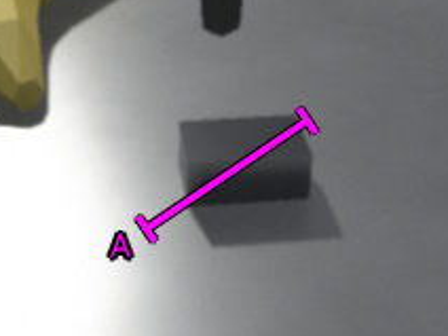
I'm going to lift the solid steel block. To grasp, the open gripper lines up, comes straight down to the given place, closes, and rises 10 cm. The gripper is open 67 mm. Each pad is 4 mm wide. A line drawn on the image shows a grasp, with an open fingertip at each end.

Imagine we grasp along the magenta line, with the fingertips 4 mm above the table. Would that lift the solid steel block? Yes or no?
Yes
